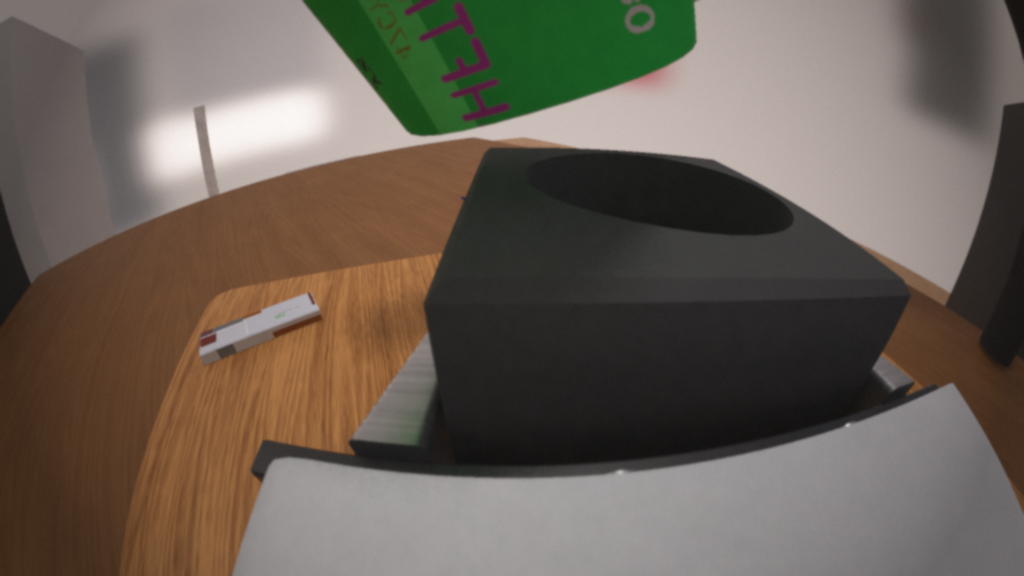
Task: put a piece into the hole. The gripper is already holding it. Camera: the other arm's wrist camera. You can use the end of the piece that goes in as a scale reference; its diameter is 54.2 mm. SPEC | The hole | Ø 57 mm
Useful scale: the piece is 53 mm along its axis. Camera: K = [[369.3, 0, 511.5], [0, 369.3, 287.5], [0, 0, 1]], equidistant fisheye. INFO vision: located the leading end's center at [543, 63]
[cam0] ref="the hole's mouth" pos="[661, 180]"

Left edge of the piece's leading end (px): [421, 104]
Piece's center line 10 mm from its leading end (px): [523, 13]
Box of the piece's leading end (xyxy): [406, 24, 695, 136]
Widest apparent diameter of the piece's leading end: 303 px
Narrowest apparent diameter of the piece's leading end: 65 px
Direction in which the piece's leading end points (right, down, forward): [0.36, 0.66, 0.66]
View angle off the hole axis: 77 degrees
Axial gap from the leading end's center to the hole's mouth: 22 mm
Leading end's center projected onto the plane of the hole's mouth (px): [542, 177]
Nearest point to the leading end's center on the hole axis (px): [670, 75]
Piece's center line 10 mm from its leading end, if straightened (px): [543, 11]
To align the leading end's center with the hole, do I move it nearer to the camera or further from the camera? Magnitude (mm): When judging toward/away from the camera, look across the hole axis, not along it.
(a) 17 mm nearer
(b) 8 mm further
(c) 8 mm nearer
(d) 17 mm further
b
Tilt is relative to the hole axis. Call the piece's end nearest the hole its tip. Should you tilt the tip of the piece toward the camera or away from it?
toward
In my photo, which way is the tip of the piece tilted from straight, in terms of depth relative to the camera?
Away from the camera
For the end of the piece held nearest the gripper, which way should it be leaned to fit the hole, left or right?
right
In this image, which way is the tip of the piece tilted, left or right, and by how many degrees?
Right, 16 degrees
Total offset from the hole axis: 25 mm
